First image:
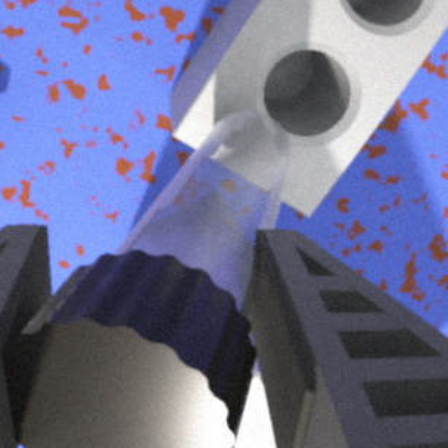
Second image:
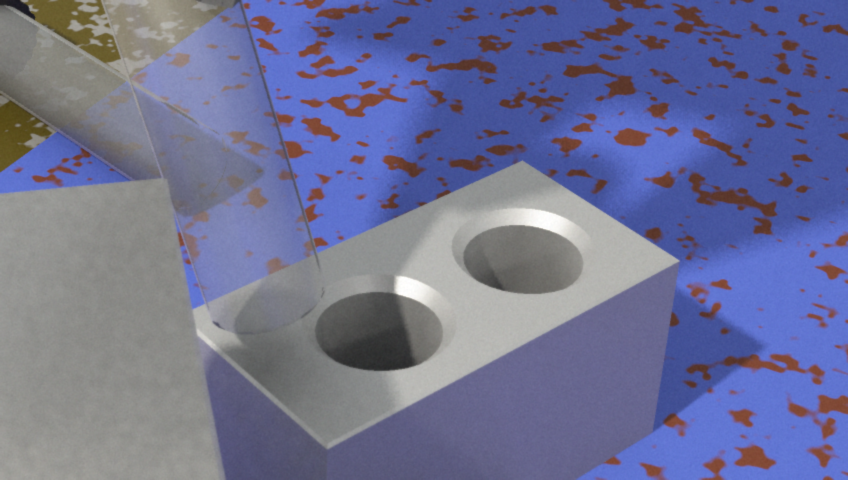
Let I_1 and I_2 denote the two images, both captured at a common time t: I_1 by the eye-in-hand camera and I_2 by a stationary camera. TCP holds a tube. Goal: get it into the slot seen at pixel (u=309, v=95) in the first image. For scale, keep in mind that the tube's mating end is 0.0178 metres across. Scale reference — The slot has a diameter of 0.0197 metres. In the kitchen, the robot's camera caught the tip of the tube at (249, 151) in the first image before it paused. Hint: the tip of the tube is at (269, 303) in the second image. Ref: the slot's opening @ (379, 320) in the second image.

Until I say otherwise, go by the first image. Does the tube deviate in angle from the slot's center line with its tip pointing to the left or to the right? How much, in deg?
Right, 16°
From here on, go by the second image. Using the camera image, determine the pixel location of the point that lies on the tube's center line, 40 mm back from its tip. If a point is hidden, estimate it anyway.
(190, 58)
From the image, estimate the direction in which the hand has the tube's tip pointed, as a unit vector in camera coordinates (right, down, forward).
[0.22, 0.85, 0.48]
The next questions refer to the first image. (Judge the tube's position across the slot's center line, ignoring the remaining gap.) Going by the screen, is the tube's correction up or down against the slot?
The correction is up on the screen.
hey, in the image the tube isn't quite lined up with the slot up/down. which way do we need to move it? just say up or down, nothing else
up
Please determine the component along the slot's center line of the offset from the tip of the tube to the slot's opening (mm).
7 mm
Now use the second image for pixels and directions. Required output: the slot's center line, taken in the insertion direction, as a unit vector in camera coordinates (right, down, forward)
[-0.04, 0.81, 0.58]
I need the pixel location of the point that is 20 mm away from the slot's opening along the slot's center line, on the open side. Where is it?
(382, 213)
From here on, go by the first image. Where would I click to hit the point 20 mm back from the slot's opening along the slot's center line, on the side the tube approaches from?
(334, 121)
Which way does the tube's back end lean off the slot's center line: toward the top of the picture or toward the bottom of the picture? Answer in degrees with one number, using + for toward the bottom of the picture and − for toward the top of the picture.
-1
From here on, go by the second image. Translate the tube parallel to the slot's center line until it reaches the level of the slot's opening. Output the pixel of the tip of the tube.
(270, 341)
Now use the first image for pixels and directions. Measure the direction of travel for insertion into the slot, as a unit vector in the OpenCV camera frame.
[0.01, -0.46, 0.89]
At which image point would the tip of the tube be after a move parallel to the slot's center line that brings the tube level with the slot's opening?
(245, 141)
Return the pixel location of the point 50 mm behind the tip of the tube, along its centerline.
(195, 258)
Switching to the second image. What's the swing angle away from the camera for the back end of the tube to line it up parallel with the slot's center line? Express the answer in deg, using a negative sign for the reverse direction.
-7
